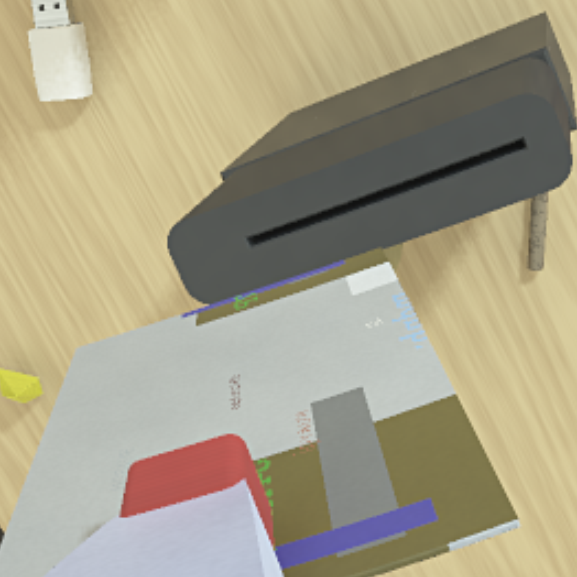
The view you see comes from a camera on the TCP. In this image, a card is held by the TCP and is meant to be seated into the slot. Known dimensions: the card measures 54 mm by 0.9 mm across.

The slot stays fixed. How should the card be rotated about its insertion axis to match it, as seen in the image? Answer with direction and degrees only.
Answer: counterclockwise 5 degrees
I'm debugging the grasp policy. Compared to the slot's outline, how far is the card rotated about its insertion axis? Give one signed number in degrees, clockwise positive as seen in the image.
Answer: 5°
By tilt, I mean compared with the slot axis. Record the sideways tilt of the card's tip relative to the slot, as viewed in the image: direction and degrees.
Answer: Left, 17°
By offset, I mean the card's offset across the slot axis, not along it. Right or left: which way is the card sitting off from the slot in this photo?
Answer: left
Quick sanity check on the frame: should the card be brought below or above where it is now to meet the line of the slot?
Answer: Above
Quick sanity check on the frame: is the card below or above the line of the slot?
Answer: Below
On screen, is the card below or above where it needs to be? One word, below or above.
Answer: below
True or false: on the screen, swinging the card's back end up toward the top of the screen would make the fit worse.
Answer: True
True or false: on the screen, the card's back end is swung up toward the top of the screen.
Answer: True
